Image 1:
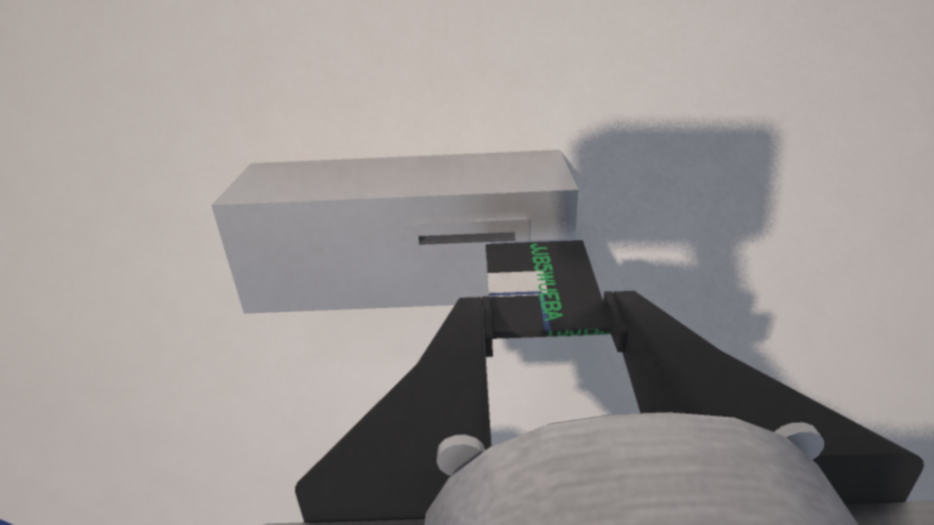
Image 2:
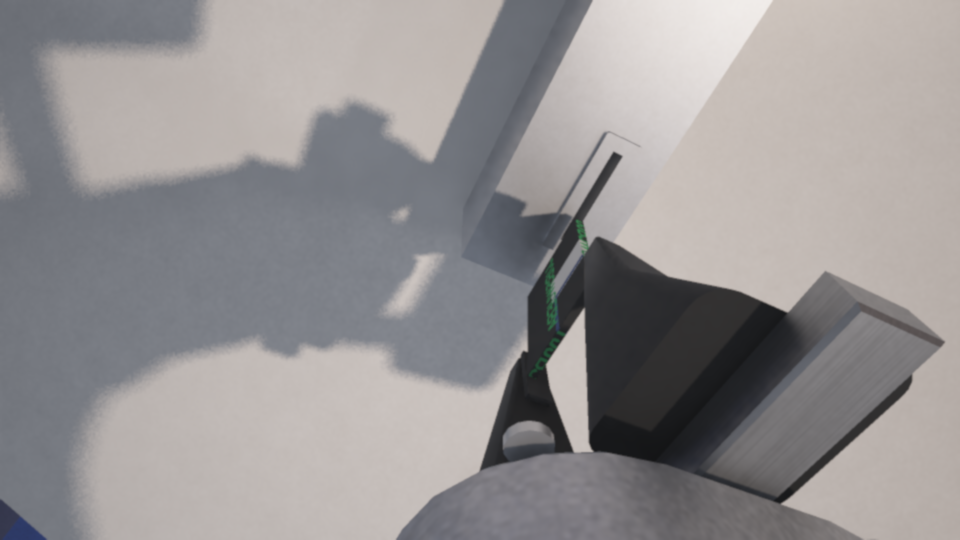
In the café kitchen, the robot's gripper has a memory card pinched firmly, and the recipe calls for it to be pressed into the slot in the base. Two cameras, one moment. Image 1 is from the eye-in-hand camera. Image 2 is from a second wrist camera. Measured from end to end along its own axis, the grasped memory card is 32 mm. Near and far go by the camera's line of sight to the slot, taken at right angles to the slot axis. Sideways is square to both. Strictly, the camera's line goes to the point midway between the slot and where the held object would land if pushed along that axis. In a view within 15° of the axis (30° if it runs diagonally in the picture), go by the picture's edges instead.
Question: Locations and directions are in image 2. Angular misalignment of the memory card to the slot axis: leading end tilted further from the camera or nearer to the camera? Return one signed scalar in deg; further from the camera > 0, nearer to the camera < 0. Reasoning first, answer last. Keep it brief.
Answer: If it were straight, the memory card would be seen about 30° from end-on
It's seen about 27° from end-on
Its back end leans 30 - 27 = 3° nearer to the camera, so its leading end points further from the camera
=> 3

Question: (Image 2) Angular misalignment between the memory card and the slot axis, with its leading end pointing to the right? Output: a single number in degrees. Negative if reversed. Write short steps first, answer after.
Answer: Leading end at (554,259)
30 mm back along its center line: (560,328)
If it were straight, that would be at (572,334)
The difference has a component of 10.0 px to the left
At about 5.1 px/mm, that's 10.0 / 5.1 = 2.0 mm
Its back end leans asin(2.0 / 30) = 4° that way, so its leading end points to the right
=> 4

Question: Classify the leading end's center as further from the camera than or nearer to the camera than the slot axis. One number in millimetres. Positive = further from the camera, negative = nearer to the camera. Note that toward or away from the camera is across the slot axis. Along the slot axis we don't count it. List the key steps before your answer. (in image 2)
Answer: Image 2: leading end at (554,259), slot at (590,199)
Image 1: leading end at (533,245), slot at (467,238)
Let g be the gap along the axis, d the offset away from image 2's camera, and s the offset to the right in image 2
s ≈ -12.6 mm
In image 2 it looks 9.8 mm out along the axis: 0.43 g + 0.9 d + 0.09 s = 9.8
In image 1 it looks 1.9 mm out along the axis: 0.47 g - 0.65 d - 0.6 s = 1.9
Solving: g = 2.9 mm, d = 10.8 mm
=> 10.8

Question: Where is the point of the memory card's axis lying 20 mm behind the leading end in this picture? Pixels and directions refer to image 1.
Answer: (544,296)

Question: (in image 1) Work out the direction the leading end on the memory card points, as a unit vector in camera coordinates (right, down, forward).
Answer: [-0.01, -0.58, 0.81]

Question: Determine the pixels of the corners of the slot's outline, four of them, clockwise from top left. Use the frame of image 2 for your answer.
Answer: (613,151), (623,156), (569,243), (560,239)

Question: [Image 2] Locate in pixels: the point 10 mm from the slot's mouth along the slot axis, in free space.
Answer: (598,217)

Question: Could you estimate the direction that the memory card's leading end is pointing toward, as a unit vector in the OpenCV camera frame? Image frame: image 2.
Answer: [0.08, -0.47, 0.88]

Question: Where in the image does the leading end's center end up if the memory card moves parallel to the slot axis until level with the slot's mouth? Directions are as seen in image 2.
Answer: (552,253)

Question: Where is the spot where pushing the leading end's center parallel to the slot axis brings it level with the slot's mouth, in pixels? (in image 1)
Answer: (532,239)
